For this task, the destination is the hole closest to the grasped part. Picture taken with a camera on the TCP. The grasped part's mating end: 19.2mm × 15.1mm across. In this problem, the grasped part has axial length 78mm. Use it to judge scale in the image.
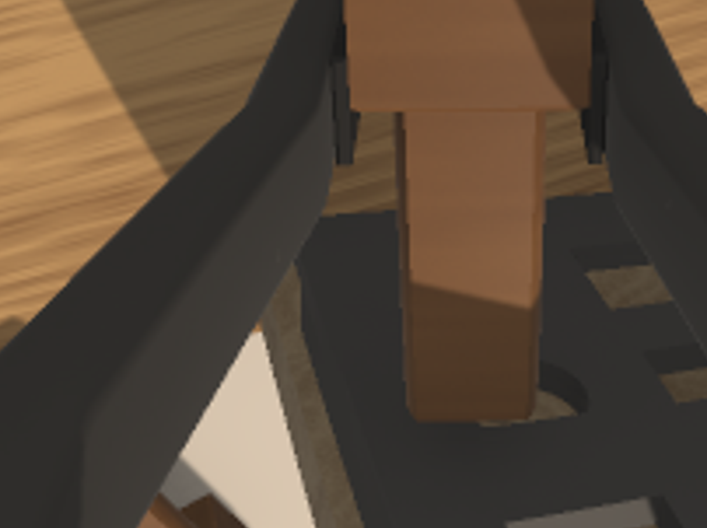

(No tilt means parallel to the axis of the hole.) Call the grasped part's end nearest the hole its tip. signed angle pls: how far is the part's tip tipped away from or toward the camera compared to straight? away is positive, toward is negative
+3°
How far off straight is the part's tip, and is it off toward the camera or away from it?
3°, away from the camera
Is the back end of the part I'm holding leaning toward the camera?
Yes.
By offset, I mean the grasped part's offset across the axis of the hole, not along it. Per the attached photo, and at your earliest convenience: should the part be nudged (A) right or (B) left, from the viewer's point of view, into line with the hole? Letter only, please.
A
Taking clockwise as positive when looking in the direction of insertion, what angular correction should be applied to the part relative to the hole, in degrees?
-17°
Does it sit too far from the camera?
No.
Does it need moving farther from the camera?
Yes.
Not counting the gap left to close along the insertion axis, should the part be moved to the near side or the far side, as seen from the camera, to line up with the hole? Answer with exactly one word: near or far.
far
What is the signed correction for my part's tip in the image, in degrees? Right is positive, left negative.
-5°
